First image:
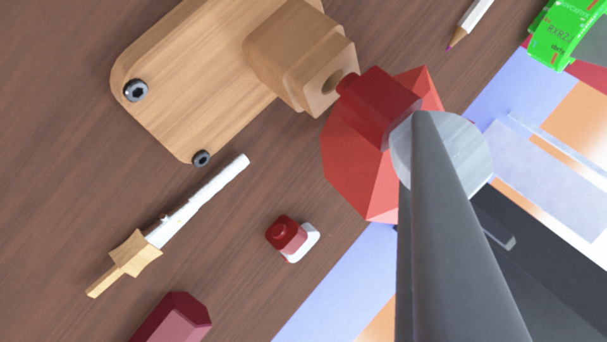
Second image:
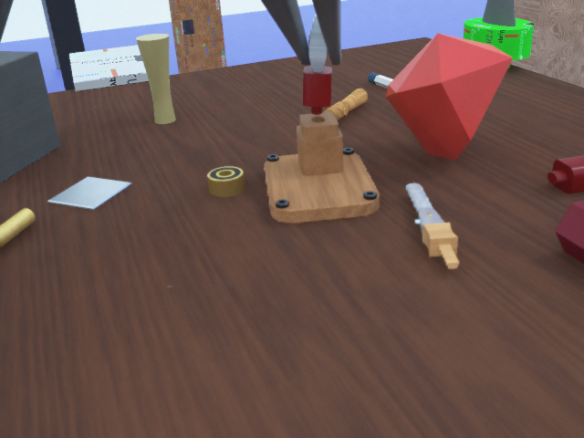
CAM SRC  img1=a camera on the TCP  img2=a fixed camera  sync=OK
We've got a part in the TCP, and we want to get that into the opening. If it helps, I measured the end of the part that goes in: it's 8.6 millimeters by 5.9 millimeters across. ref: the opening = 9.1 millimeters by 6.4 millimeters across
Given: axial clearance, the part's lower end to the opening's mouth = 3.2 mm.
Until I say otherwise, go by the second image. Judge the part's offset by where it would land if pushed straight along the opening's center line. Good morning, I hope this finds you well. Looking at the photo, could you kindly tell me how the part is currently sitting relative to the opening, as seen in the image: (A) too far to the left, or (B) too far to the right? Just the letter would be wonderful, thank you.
A
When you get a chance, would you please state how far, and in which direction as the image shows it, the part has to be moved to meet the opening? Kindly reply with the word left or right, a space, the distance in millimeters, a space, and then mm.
right 0.8 mm
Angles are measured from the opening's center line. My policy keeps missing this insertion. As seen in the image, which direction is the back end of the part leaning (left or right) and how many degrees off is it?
Right, 4 degrees
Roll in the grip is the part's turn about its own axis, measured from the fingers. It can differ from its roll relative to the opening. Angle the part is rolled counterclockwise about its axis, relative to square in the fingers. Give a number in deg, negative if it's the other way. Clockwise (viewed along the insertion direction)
10
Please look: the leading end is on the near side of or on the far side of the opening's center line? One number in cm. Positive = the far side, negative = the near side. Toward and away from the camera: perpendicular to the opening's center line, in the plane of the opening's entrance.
0.19
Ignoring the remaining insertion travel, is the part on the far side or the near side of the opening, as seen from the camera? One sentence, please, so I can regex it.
It is on the far side.
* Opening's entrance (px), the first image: [333, 81]
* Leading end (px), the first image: [345, 81]
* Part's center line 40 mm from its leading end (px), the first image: [453, 166]
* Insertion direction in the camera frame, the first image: [-0.67, -0.60, 0.44]
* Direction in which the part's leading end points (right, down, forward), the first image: [-0.68, -0.62, 0.38]
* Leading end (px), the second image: [316, 112]
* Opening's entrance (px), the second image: [318, 119]
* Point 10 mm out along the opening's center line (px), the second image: [317, 100]
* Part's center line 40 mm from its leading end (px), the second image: [318, 32]
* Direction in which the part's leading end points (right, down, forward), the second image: [-0.01, 0.89, 0.45]
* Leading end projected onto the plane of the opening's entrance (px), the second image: [316, 118]
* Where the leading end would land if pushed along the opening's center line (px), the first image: [337, 76]
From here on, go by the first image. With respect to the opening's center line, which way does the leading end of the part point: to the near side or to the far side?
Near side
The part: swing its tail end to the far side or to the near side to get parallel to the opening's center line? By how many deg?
Near side, 4°
